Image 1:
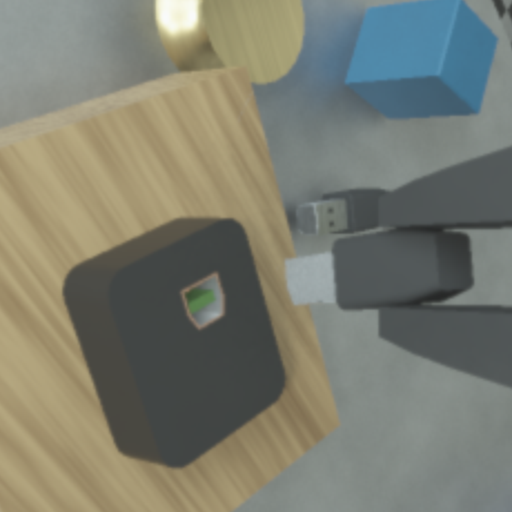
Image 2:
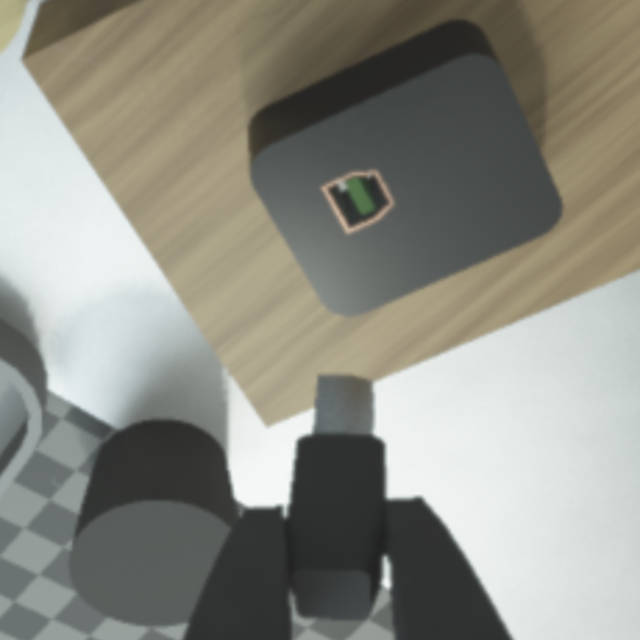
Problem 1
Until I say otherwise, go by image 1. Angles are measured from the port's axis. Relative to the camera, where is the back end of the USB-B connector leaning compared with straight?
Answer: Toward the camera

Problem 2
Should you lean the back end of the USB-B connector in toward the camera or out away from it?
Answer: away

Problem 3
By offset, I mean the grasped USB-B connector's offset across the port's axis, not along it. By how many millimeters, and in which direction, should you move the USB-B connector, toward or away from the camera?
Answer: 9.7 mm away from the camera

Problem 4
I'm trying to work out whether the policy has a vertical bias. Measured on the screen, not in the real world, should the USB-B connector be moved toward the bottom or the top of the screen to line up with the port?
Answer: Bottom

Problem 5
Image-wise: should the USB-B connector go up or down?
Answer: Down

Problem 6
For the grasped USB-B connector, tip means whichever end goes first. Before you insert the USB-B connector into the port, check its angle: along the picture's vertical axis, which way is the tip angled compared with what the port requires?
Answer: Down

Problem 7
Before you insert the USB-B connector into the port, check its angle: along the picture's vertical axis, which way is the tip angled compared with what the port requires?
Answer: Down

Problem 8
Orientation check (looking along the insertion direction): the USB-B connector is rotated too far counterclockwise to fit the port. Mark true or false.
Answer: False

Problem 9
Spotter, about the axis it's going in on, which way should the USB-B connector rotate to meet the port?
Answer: Counterclockwise

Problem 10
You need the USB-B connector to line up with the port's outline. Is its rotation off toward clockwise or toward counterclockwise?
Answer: It's off toward clockwise.
